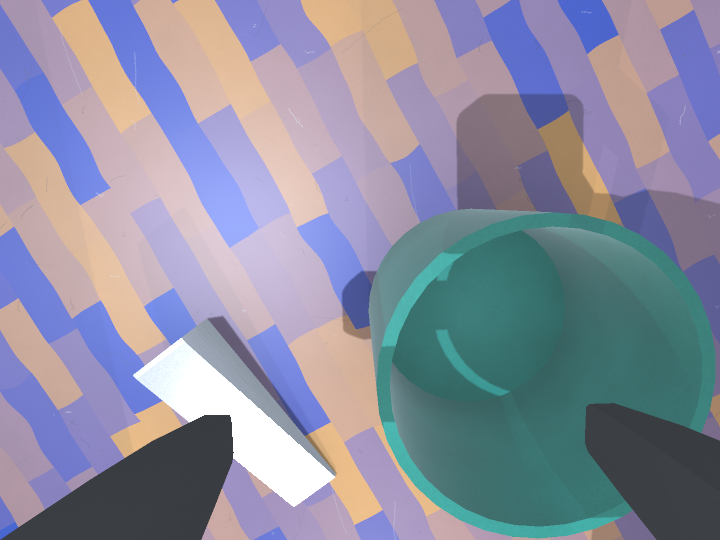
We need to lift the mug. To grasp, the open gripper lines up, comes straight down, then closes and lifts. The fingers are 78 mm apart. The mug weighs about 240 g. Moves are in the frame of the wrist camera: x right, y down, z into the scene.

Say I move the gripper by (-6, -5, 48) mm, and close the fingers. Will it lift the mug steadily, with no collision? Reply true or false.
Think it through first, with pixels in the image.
Open fingertips: (253, 367) and (495, 360)
Their height above the table: 56 mm
Way in: clear.
The fingers overlap it by 30 mm from their tips.
Width at the pads: 4 mm
Once gripped, the pads press on it head-on.
Weight: about 240 g
Center of mass: (503, 341), 46 mm horizontally from the middle of where it's gripped
The pads can hold that.
Answer: true

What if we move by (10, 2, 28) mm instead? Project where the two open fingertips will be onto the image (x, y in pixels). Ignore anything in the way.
(296, 406) and (576, 398)

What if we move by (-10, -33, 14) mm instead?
(209, 283) and (520, 274)

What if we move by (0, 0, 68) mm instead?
(282, 370) and (497, 364)

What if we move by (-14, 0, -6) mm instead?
(160, 444) and (532, 433)

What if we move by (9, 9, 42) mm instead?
(297, 415) and (550, 408)

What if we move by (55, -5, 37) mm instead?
(451, 375) and (711, 368)

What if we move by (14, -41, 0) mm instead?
(294, 250) and (646, 240)
